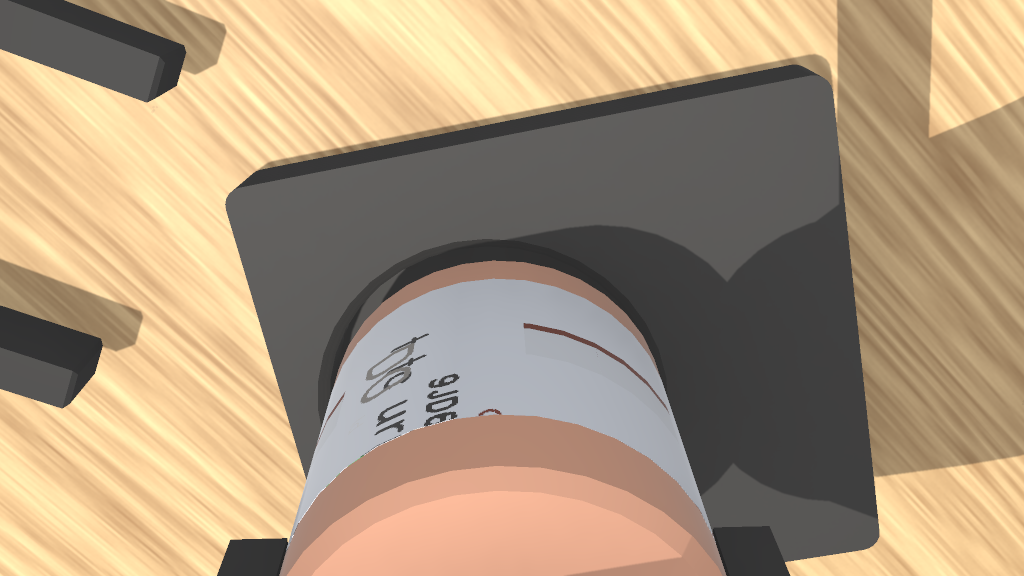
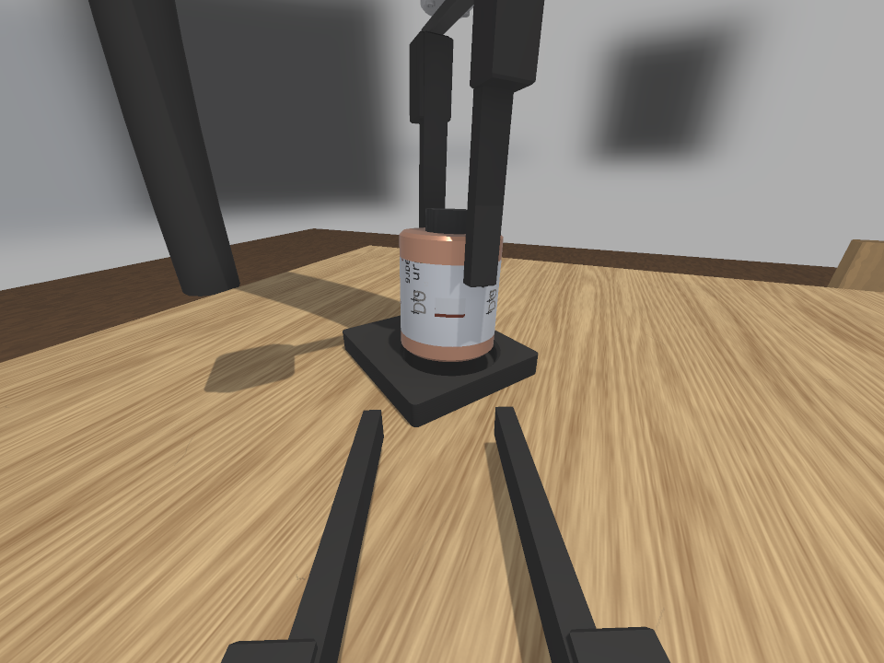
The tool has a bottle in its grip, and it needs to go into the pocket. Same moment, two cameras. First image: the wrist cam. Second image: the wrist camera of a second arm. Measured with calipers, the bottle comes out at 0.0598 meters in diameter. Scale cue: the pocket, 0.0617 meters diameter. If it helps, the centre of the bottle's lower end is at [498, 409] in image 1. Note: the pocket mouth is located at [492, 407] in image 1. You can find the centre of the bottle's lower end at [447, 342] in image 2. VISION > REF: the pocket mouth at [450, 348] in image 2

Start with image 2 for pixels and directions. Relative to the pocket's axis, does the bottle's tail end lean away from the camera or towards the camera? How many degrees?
4° away

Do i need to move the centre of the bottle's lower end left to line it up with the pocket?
no

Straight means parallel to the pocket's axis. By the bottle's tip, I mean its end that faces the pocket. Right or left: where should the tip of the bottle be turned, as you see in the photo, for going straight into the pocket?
right

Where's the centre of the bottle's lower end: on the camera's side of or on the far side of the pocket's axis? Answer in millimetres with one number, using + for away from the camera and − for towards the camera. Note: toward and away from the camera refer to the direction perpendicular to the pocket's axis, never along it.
+0.6

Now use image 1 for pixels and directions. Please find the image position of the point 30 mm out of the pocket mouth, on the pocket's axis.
[483, 487]

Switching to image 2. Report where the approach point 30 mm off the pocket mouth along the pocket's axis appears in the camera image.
[450, 305]

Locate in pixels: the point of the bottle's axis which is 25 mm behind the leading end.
[448, 305]

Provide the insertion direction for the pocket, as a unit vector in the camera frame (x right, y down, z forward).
[0.01, 0.90, 0.43]

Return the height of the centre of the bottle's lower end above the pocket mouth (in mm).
3.9

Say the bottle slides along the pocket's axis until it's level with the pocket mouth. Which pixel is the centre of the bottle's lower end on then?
[447, 347]

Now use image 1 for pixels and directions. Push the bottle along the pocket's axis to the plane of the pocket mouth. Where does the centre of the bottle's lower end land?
[499, 400]
